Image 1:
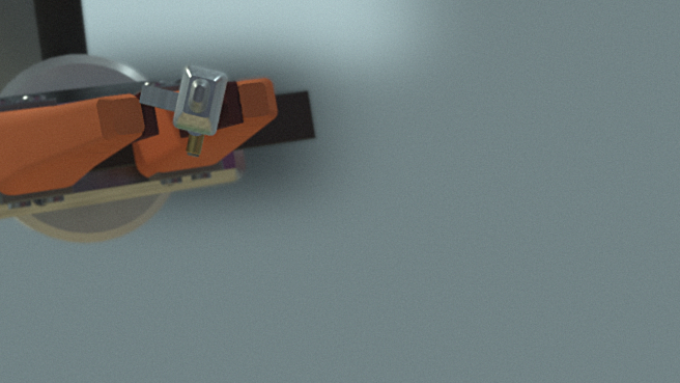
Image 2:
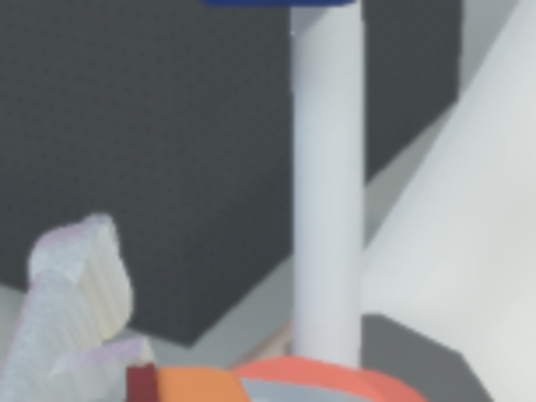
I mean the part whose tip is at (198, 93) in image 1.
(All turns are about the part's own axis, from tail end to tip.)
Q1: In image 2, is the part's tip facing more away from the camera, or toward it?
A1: Away
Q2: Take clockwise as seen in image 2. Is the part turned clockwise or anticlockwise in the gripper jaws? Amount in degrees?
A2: 22 degrees anticlockwise
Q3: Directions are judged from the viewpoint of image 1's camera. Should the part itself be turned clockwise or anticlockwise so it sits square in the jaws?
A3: Anticlockwise
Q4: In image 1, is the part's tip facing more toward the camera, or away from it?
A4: Toward
